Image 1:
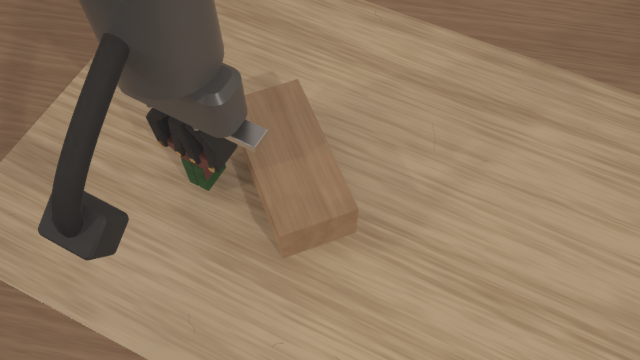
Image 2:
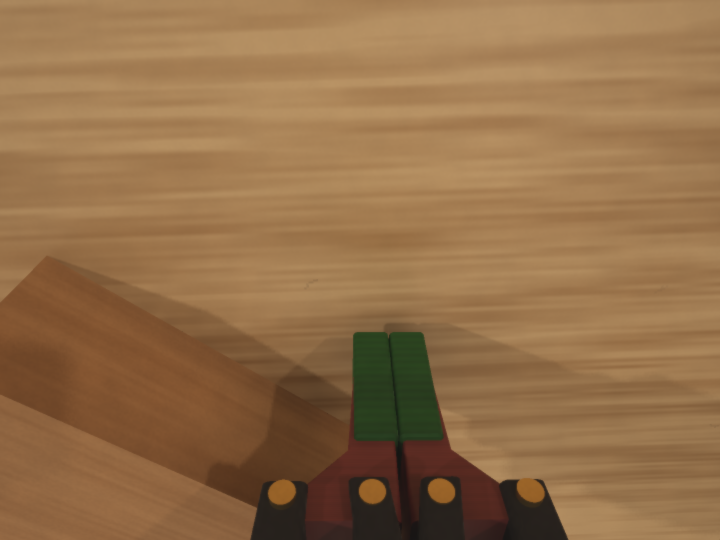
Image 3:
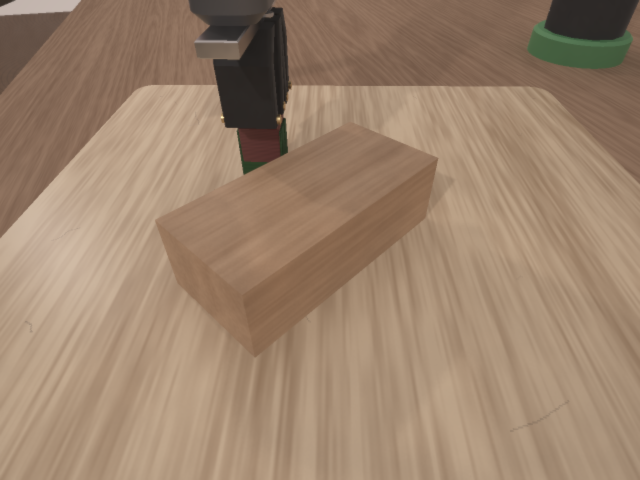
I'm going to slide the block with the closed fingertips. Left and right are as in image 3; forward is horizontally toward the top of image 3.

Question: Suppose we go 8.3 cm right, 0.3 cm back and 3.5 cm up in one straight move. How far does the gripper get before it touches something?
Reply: About 2.4 cm
